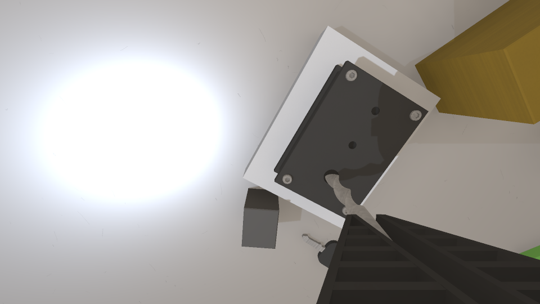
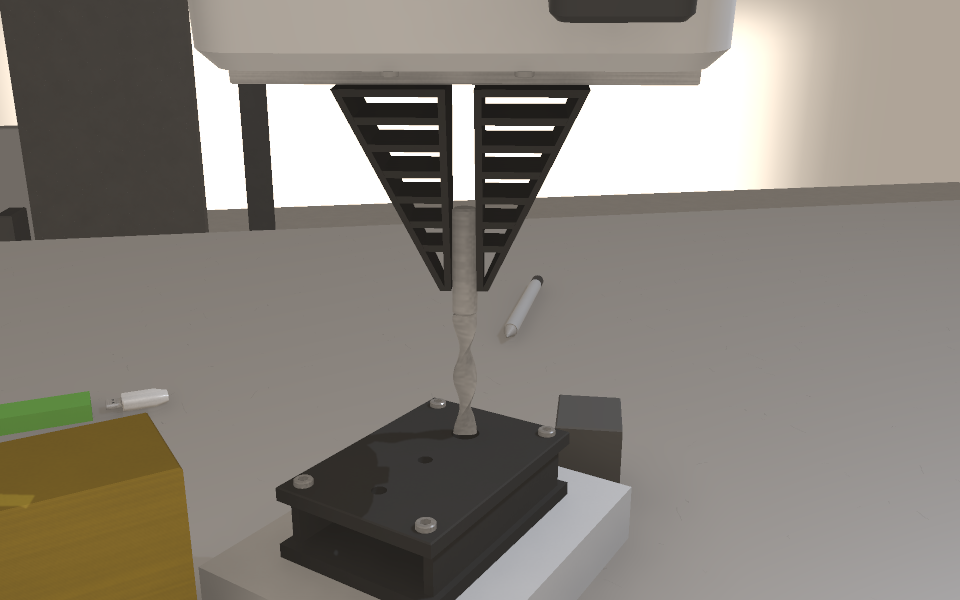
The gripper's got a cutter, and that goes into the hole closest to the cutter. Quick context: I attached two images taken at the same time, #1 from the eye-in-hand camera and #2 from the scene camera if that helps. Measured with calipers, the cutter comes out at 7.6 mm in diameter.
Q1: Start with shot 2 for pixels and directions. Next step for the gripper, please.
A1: It's lined up and straight, so guide it straight in.
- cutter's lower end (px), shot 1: (331, 176)
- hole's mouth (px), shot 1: (331, 176)
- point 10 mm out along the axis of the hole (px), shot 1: (336, 183)
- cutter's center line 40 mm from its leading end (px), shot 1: (356, 212)
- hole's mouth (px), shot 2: (465, 433)
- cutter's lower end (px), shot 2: (465, 432)
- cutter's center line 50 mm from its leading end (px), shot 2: (464, 282)
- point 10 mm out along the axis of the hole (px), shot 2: (465, 404)
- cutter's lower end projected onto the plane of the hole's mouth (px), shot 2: (465, 433)
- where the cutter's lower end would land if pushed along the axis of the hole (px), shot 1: (331, 176)
